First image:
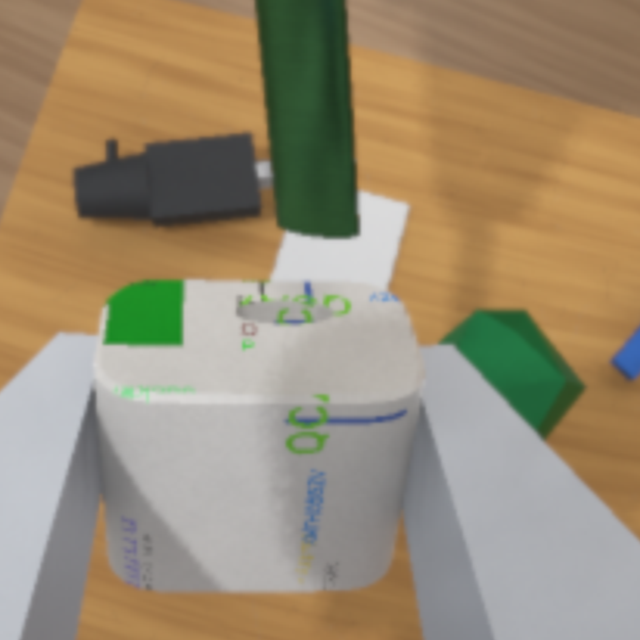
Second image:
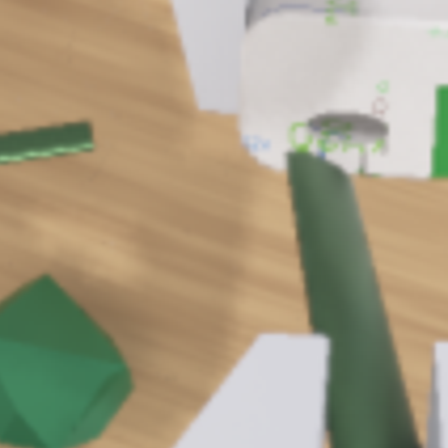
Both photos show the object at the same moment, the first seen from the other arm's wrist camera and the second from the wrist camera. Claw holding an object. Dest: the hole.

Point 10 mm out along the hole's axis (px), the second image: [344, 157]
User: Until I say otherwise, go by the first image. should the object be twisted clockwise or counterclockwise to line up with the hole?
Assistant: counterclockwise
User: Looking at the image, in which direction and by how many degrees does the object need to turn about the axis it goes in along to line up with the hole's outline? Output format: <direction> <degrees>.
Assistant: counterclockwise 26.8
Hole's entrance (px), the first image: [284, 312]
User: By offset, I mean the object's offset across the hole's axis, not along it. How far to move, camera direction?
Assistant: 1.8 mm toward the camera.
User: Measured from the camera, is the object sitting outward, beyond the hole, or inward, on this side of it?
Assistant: Outward
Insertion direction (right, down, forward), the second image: [-0.01, -0.30, 0.95]
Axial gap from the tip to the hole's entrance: 11.2 mm
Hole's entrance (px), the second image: [347, 128]
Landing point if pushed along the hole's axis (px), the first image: [311, 306]
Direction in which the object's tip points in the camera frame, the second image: [-0.14, -0.30, 0.94]
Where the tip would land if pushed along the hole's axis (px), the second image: [322, 136]
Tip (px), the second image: [318, 169]
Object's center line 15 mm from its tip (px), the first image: [309, 116]
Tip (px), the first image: [317, 229]
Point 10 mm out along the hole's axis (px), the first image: [289, 243]
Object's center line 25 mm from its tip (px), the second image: [336, 256]
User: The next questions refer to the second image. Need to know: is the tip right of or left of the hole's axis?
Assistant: Left
